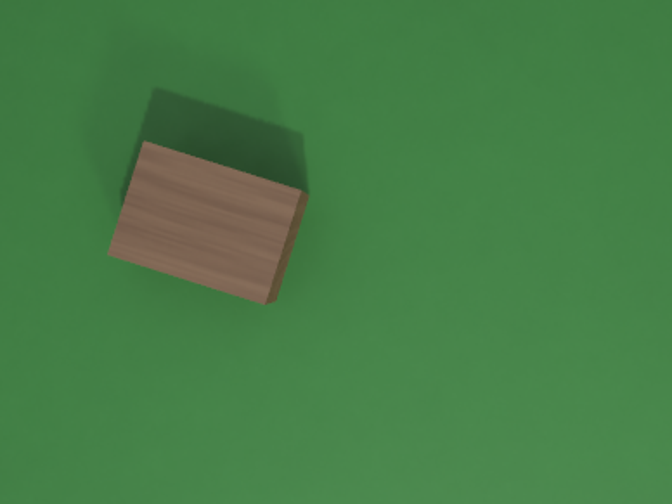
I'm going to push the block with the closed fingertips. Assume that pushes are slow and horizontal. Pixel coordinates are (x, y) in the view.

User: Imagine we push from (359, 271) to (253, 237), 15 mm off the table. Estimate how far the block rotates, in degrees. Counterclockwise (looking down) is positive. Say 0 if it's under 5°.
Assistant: 0
